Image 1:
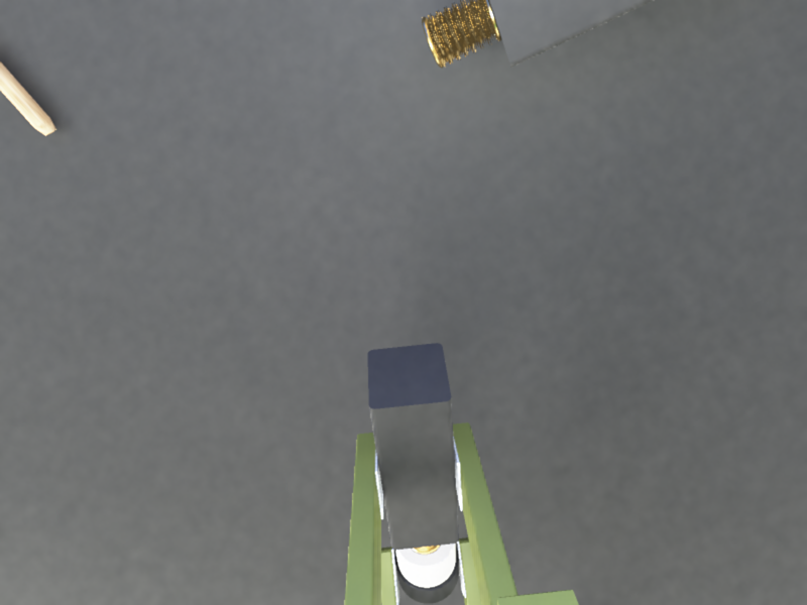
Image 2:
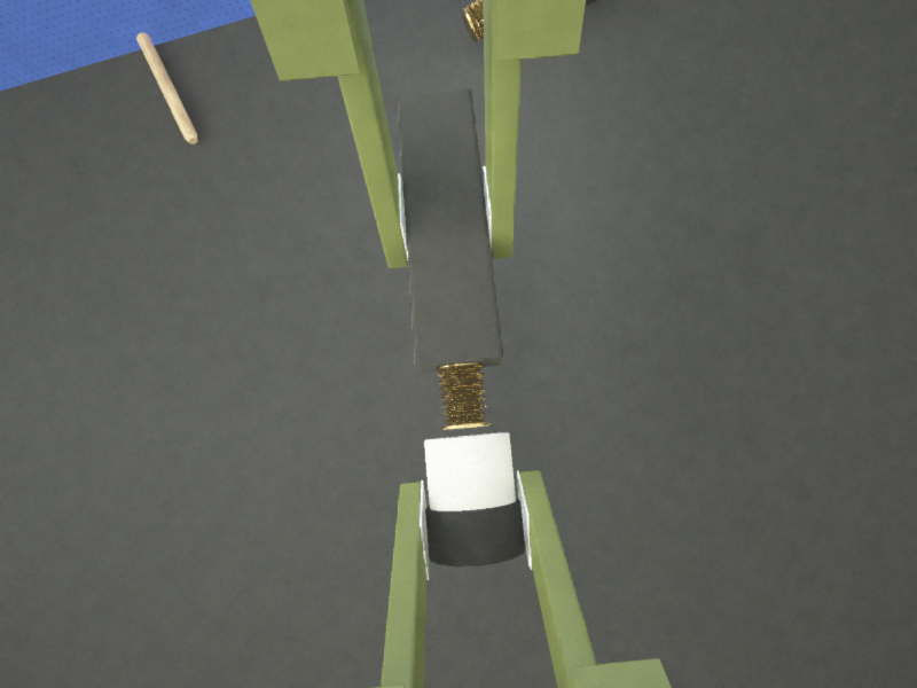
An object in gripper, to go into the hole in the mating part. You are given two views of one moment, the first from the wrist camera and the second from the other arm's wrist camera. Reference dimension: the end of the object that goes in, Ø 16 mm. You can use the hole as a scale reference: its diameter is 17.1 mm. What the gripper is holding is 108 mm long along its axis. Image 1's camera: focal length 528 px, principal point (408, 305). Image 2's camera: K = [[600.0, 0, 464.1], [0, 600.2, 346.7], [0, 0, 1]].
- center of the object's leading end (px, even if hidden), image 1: (424, 537)
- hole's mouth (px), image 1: (424, 535)
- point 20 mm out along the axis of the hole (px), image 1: (422, 513)
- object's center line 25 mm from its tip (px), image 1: (421, 508)
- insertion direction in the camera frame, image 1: [0.07, 0.76, 0.65]
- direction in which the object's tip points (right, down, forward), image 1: [0.07, 0.75, 0.65]
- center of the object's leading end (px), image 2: (466, 427)
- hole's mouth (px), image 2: (466, 436)
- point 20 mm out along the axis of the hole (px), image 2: (461, 374)
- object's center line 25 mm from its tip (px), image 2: (458, 350)
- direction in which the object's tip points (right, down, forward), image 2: [0.09, 0.99, -0.13]
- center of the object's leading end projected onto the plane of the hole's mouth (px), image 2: (466, 436)
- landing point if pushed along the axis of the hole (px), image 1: (425, 539)

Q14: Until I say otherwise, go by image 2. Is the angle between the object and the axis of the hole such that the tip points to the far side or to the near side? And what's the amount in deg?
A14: 0 degrees

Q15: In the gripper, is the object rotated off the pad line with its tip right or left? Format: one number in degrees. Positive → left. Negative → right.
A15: 0

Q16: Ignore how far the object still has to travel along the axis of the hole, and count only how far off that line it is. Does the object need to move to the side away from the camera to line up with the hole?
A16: Yes

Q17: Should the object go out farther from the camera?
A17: Yes
